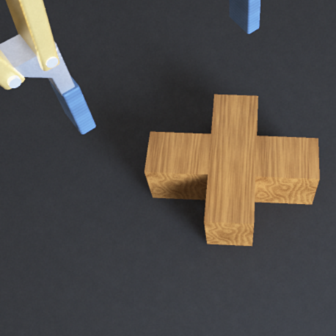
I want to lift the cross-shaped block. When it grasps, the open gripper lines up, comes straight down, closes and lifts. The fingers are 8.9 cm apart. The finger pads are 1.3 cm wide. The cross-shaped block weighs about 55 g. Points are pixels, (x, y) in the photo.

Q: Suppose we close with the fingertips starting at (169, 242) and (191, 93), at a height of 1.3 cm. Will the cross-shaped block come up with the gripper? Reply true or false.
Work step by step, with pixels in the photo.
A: Way in: clear.
The fingers overlap it by 1.6 cm from their tips.
Width at the pads: 2.2 cm
Once gripped, the pads press on it head-on.
Weight: about 55 g
Center of mass: (233, 168), 2.8 cm horizontally from the middle of where it's gripped
The pads can hold that.
Answer: true
